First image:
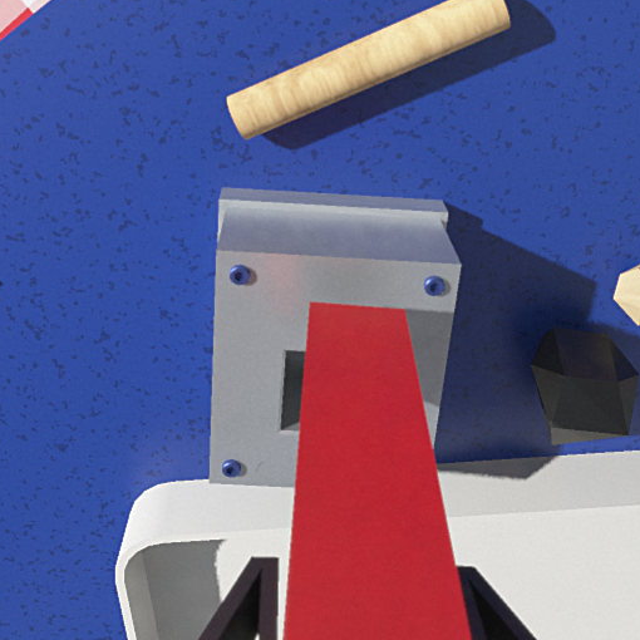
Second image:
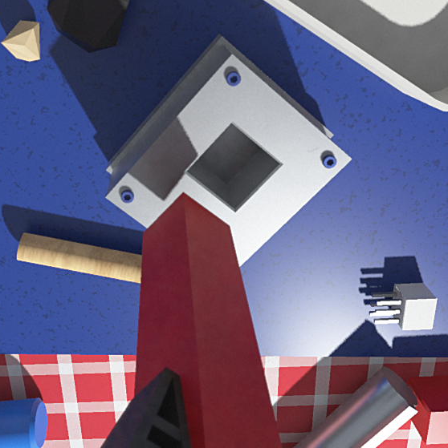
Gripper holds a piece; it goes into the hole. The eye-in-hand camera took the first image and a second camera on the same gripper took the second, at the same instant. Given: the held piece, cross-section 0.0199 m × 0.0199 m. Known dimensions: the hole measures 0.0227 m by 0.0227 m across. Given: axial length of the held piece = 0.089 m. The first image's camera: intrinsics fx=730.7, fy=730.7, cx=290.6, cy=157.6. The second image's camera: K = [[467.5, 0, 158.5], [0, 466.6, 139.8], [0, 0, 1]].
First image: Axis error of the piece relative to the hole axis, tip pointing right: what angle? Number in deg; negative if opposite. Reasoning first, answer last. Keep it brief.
Tip at x=353, y=345
50 mm back along its center line: x=360, y=514
If it were straight, that would be at x=378, y=534
The difference has a component of 16.0 px left
At about 6.75 px/mm, that's 16.0 / 6.75 = 2.4 mm
Its tail end leans asin(2.4 / 50) = 3° that way, so its tip points right
So: 3

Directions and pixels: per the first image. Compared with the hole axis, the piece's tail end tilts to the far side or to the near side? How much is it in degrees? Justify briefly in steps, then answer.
If it were straight, the piece would be seen about 33° from end-on
It's seen about 29° from end-on
Its tail end leans 33 - 29 = 4° to the near side, so its tip points to the far side
So: 4 degrees to the near side

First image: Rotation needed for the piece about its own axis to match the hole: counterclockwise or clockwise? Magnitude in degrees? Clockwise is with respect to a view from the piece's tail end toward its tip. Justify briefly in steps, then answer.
Across its tip, its midline runs from x=312, y=341 to x=394, y=348
Matched to the hole, that would run from x=312, y=341 to x=394, y=348
So it's rolled about 0°
So: 0 degrees

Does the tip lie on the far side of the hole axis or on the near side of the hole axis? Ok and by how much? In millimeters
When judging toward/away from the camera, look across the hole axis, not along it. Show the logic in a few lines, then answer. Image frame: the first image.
The first image: tip at x=353, y=345, hole at x=330, y=395
The second image: tip at x=186, y=226, hole at x=233, y=168
Let g be the gap along the axis, d the offset away from the first image's camera, and s the offset to the right in the first image
s ≈ 6.3 mm
In the first image it looks -9.9 mm out along the axis: 0.6 g + 0.8 d - 0.02 s = -9.9
In the second image it looks 12.6 mm out along the axis: 0.41 g - 0.56 d - 0.72 s = 12.6
Solving: g = 12.4 mm, d = -21.5 mm
So: 21.5 mm to the near side
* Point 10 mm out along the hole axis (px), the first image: x=332, y=423
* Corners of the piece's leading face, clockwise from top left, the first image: x=315, y=304, x=398, y=311, x=390, y=384, x=309, y=378
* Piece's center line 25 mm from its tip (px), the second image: x=190, y=279
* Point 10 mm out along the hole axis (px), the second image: x=238, y=180
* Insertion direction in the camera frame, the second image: [0.01, -0.32, 0.95]
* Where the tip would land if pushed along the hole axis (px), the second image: x=184, y=209
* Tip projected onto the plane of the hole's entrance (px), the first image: x=349, y=314

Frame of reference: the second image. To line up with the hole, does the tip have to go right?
Yes

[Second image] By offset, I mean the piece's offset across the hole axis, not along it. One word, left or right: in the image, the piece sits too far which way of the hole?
left
